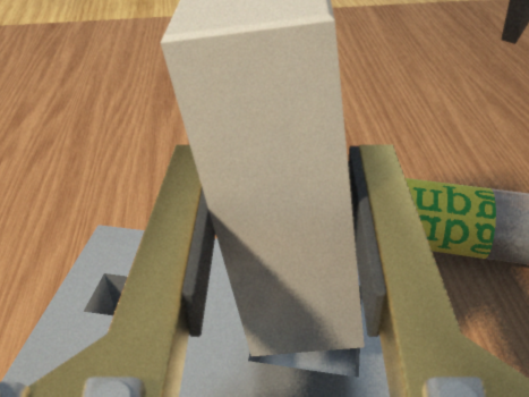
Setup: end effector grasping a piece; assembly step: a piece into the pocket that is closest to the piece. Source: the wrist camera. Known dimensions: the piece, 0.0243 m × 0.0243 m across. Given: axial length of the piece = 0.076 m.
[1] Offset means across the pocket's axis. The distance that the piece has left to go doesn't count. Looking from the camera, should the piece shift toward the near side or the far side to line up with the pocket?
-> Far side

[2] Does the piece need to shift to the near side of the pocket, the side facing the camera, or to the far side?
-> far

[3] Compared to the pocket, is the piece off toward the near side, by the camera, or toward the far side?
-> Toward the near side, 3.1 mm.

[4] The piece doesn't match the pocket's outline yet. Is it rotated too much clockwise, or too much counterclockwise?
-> It's rotated too much counterclockwise.

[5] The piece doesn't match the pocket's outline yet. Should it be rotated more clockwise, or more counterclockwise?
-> It should be rotated more clockwise.

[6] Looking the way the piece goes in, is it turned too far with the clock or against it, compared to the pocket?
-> Against it

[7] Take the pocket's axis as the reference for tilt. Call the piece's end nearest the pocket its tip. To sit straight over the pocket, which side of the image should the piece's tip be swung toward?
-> Left

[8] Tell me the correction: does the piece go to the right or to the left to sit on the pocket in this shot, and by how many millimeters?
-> To the right, 0.9 millimeters
